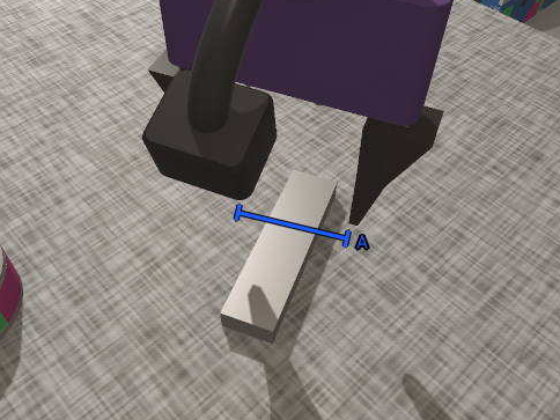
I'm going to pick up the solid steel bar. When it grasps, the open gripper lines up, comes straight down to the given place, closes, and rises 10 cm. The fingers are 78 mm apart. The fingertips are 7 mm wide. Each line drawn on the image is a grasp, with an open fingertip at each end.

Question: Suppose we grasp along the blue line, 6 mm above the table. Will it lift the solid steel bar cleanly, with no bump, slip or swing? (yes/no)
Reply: yes
